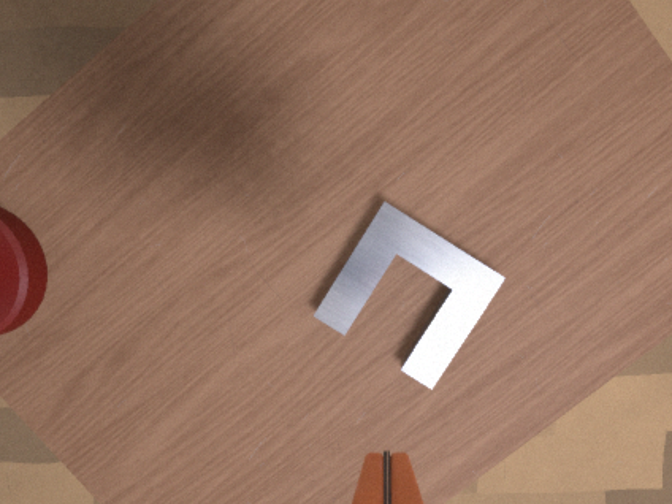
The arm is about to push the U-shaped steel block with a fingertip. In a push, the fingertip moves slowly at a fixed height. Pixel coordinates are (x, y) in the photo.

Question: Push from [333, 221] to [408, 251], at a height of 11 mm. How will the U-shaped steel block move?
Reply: It slides, and turns clockwise by about 15° (seen from above).
